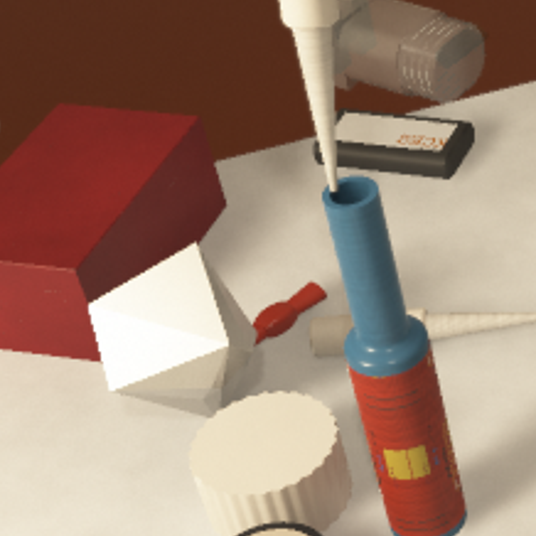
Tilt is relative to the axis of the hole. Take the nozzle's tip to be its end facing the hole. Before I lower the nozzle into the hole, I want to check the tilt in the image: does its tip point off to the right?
No
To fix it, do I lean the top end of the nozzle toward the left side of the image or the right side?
Left side
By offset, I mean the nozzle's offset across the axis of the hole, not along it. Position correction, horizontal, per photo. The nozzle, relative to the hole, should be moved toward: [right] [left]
Right
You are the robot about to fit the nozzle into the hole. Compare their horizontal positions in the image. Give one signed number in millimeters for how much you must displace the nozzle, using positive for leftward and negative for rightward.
-4 mm
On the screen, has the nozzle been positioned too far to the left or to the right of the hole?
It has been positioned too far to the left.
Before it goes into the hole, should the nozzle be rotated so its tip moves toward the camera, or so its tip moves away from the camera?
It should be rotated so its tip moves away from the camera.
